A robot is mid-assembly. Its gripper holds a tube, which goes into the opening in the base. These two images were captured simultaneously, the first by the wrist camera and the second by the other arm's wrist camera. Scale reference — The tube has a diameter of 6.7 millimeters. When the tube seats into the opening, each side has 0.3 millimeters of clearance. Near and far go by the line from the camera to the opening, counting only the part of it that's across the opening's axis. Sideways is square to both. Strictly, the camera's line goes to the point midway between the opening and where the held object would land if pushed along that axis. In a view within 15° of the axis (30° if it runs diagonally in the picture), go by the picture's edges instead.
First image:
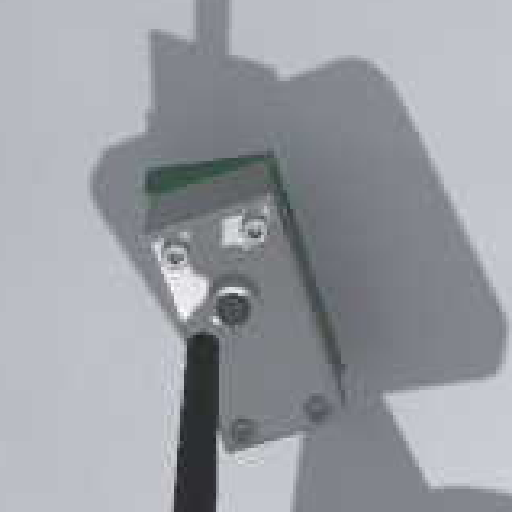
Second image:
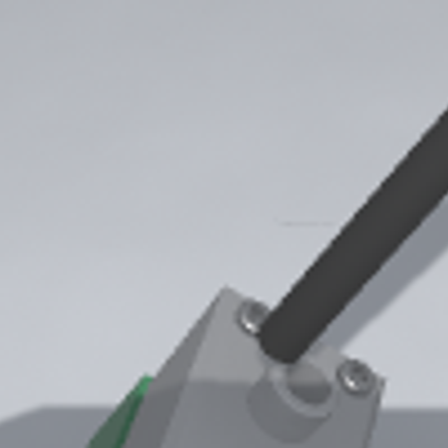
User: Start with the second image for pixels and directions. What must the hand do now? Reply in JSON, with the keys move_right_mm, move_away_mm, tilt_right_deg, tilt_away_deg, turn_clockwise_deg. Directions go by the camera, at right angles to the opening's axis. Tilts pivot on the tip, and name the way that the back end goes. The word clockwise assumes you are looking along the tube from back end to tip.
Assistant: {"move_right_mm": 6.3, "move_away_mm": 5.1, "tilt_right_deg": 0, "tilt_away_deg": -1, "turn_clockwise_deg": 0}
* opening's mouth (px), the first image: [233, 309]
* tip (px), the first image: [203, 347]
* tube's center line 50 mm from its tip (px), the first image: [196, 469]
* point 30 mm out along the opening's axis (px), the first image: [232, 373]
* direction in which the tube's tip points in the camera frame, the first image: [-0.01, -0.41, 0.91]
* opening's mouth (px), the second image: [307, 382]
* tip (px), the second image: [279, 342]
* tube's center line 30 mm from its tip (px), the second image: [405, 198]
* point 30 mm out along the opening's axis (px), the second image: [428, 249]
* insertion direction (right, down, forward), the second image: [-0.59, 0.55, 0.59]
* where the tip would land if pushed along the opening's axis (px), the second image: [254, 371]
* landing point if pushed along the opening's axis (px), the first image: [203, 334]
